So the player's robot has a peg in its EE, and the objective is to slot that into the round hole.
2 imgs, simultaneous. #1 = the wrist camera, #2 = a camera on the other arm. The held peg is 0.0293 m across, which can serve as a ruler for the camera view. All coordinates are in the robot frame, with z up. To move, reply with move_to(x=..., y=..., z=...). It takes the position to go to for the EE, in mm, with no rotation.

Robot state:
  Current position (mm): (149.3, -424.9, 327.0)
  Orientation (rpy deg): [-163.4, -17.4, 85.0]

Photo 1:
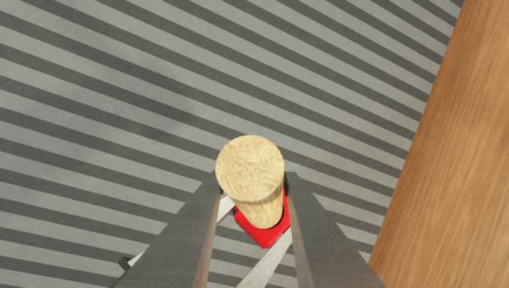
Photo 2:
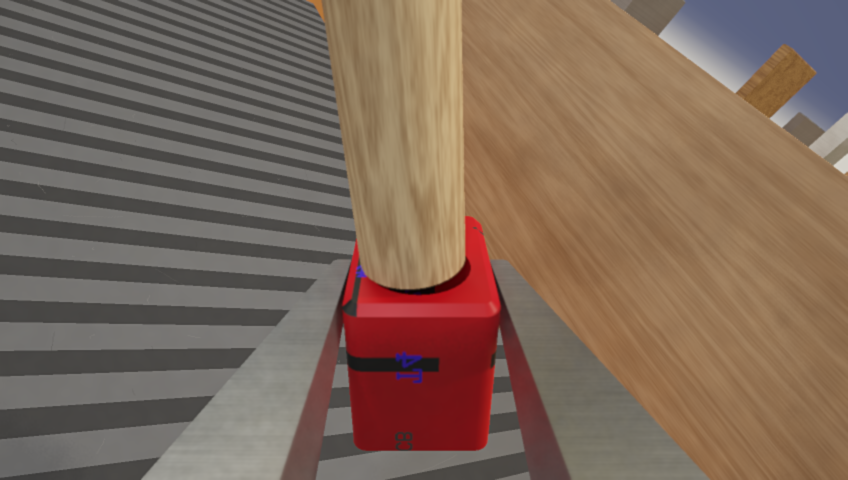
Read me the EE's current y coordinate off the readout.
-424.9
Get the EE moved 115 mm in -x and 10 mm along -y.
move_to(x=34.3, y=-434.9, z=327.0)
